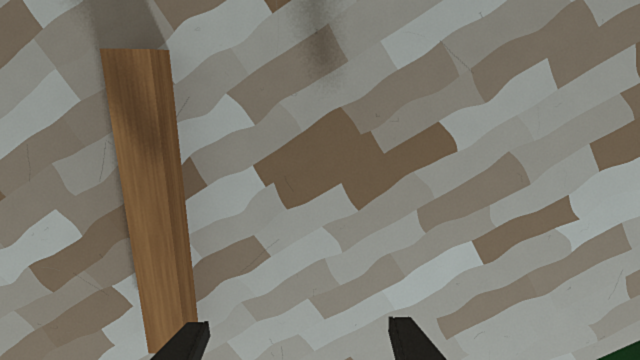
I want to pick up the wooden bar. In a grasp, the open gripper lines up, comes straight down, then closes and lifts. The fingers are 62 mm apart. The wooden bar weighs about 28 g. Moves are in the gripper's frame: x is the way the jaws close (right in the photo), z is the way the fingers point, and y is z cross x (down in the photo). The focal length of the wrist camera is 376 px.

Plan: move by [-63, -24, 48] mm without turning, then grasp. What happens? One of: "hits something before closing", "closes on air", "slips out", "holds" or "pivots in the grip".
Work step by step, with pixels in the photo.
Open fingertips: [94, 214] and [231, 211]
Their height above the table: 6 mm
Way in: clear.
The fingers overlap it by 12 mm from their tips.
Width at the pads: 17 mm
Once gripped, the pads press on it head-on.
Weight: about 28 g
Center of mass: [158, 212], 1 mm horizontally from the middle of where it's gripped
The pads can hold that.
Answer: holds
